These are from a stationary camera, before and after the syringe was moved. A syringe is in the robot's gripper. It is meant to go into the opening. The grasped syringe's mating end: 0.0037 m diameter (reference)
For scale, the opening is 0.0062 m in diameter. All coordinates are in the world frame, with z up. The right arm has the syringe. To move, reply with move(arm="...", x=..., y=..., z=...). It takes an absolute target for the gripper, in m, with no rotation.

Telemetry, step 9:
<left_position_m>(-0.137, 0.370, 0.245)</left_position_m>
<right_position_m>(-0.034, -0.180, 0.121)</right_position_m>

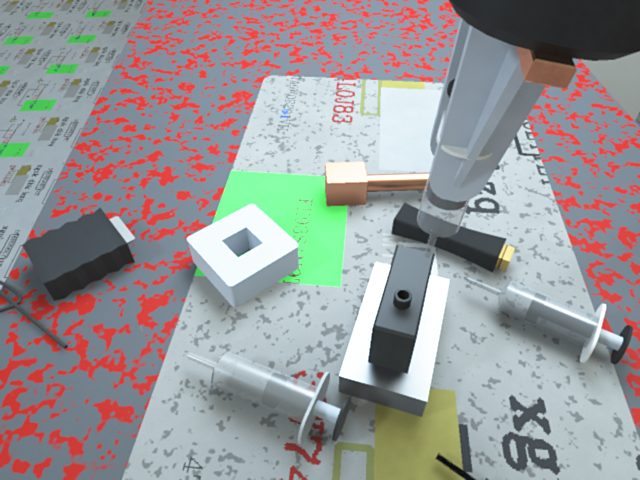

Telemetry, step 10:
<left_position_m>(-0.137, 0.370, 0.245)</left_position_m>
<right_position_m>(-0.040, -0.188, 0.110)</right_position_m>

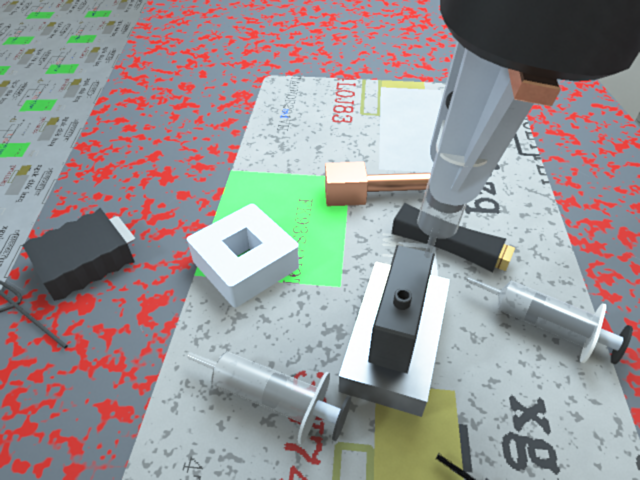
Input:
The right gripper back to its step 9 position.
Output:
move(arm="right", x=-0.034, y=-0.180, z=0.121)
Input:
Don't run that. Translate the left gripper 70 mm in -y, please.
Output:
move(arm="left", x=-0.137, y=0.300, z=0.245)
